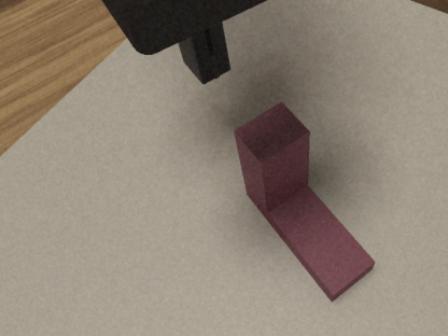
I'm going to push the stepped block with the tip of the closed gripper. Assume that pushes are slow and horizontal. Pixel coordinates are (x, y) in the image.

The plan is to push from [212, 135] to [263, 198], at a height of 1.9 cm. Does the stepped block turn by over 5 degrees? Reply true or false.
true
